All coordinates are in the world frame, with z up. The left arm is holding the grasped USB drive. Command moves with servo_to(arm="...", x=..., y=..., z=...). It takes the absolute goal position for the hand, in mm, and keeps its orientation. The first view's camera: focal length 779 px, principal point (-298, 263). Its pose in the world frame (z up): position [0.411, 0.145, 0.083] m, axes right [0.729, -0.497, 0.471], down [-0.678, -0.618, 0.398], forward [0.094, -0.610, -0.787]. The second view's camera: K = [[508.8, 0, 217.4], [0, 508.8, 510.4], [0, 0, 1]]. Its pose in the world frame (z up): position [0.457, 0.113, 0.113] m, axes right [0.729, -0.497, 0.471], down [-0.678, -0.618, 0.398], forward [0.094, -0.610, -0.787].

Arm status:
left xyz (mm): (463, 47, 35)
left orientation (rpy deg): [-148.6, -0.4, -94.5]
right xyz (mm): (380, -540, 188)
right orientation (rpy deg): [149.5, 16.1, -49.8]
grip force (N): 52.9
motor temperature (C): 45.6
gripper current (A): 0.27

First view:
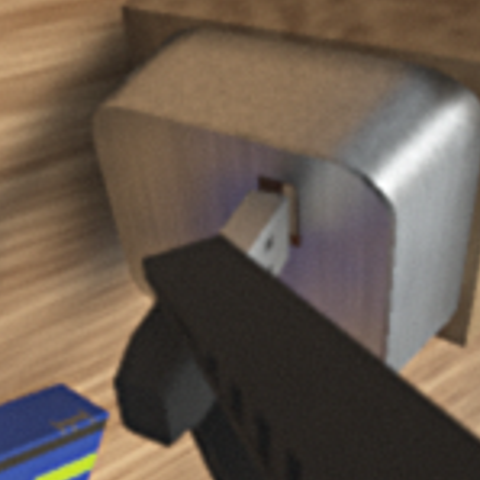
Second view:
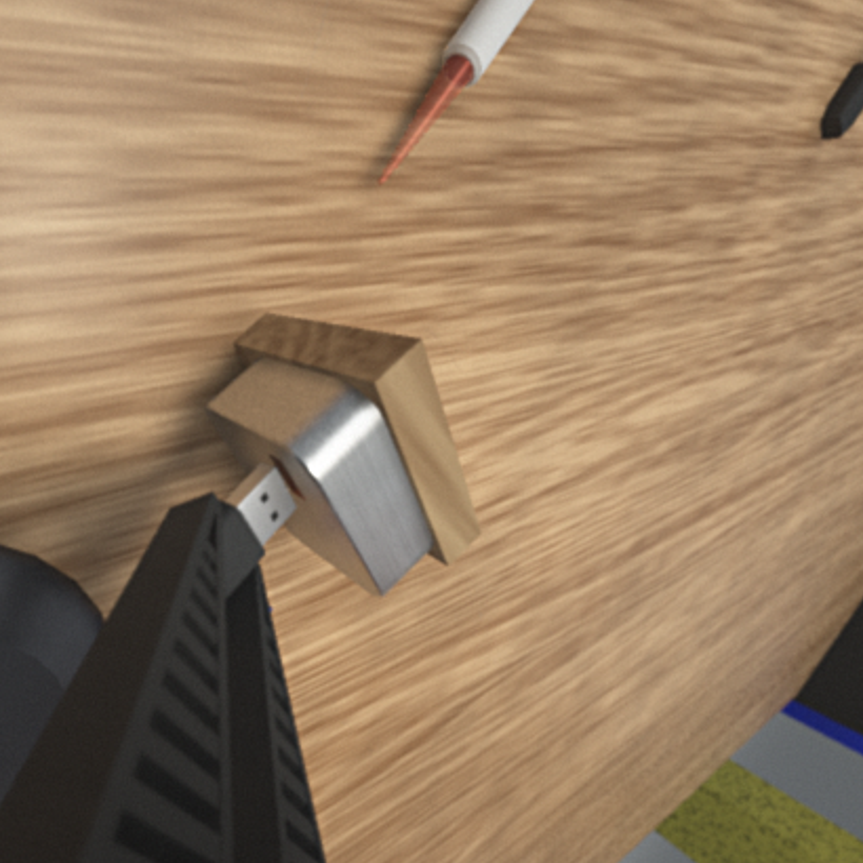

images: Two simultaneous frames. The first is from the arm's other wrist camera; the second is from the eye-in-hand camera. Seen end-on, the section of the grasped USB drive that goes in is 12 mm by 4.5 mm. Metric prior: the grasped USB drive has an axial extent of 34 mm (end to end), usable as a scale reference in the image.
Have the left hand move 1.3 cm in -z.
servo_to(arm="left", x=463, y=47, z=22)
